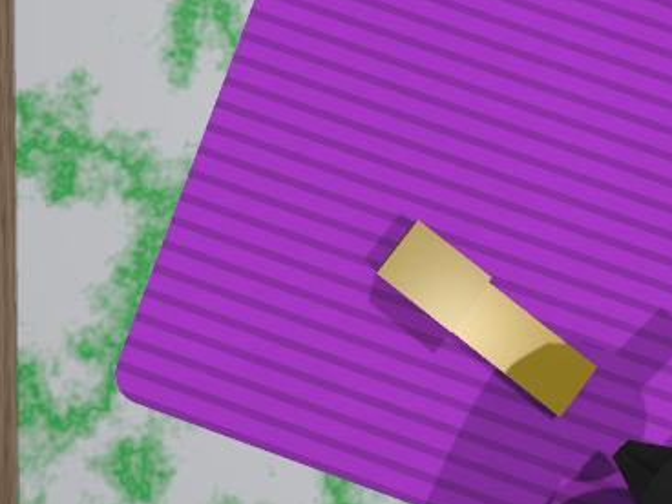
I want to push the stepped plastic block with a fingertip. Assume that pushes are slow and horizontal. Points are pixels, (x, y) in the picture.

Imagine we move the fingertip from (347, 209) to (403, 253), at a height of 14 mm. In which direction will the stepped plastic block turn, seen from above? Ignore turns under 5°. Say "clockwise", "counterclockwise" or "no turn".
no turn
